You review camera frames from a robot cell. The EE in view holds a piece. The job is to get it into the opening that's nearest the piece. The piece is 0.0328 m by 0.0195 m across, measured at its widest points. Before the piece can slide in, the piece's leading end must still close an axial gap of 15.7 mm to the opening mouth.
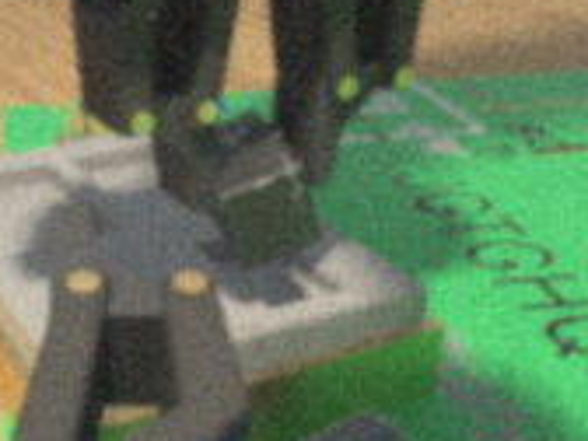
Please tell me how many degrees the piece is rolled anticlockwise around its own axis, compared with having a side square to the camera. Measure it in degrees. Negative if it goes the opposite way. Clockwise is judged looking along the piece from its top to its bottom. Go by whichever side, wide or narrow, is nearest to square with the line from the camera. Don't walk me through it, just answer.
9
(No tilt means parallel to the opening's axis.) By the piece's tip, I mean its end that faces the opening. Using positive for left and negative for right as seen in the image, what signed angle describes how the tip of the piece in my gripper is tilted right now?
-17°
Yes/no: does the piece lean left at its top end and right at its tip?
yes
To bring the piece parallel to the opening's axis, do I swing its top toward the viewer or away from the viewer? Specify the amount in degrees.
Away, 11°
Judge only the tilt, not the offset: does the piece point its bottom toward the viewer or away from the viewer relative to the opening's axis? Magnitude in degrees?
Away, 11°
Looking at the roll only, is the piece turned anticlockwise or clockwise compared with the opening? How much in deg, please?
Clockwise, 14°
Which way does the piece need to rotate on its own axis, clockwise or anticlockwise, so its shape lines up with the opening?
Anticlockwise
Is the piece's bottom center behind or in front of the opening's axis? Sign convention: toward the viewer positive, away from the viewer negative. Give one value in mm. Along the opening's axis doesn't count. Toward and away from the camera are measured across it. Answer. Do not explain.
9.3
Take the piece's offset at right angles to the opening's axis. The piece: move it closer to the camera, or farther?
Farther
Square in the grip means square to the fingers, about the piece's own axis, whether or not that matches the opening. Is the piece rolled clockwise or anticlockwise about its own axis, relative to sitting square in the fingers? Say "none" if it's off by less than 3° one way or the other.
Clockwise
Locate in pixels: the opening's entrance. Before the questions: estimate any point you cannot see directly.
(271, 264)
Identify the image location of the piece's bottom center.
(260, 223)
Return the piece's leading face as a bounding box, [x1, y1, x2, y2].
[207, 180, 320, 271]
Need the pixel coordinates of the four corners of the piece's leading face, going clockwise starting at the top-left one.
(207, 208), (273, 180), (320, 240), (245, 271)
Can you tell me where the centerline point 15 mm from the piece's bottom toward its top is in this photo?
(244, 172)
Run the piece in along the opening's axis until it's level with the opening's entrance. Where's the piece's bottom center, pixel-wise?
(257, 280)
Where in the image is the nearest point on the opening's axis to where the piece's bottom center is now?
(275, 208)
